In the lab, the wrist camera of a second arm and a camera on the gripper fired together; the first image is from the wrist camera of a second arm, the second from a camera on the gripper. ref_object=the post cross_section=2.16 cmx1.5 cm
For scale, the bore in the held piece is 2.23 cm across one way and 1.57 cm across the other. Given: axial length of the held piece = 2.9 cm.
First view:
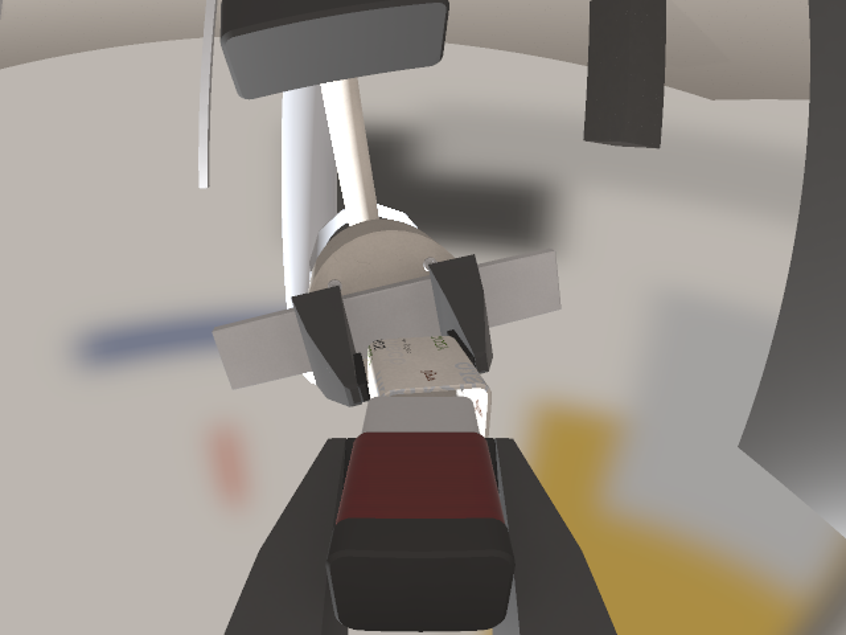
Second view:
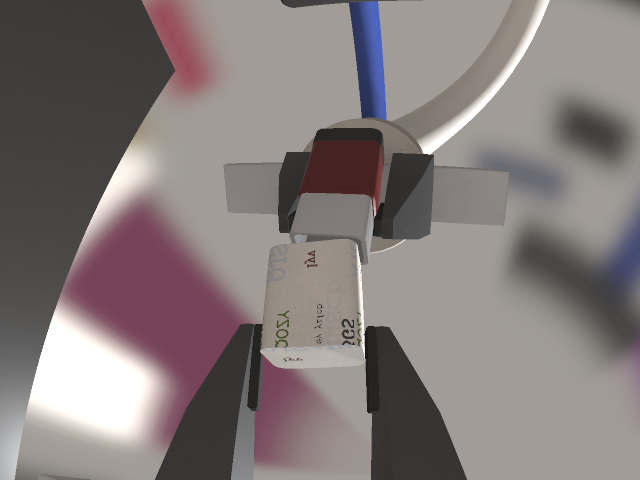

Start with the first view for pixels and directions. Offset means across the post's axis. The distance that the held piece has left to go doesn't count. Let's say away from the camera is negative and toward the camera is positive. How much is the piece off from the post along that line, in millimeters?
-0.8 mm
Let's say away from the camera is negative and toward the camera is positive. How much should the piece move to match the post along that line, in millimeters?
+0.8 mm
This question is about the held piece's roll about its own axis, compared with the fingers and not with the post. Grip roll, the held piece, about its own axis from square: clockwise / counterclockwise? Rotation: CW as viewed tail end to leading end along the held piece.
Counterclockwise
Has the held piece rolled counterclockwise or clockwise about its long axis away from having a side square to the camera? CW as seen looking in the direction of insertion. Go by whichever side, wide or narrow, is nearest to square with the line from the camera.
Counterclockwise
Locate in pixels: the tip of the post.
(420, 428)
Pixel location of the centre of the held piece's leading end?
(436, 423)
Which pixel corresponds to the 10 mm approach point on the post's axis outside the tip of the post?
(420, 406)
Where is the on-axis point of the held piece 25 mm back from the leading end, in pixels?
(416, 375)
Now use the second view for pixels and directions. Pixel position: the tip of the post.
(329, 249)
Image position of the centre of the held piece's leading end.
(316, 258)
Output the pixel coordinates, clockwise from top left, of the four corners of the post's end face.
(287, 232), (365, 236), (368, 265), (299, 260)
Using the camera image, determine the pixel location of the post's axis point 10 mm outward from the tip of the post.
(323, 280)
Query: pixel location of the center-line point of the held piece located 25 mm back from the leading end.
(314, 342)
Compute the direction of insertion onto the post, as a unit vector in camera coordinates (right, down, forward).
[0.19, -0.82, 0.55]
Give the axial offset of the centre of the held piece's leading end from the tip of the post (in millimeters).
3.1 mm
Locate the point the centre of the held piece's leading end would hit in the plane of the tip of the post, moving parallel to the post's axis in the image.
(318, 249)
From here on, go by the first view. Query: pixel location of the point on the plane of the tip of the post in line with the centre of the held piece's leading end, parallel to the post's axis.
(436, 431)
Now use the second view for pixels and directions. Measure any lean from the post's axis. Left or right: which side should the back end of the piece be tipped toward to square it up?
Left
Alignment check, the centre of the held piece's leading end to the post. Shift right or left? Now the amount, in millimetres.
Right, 3.1 mm
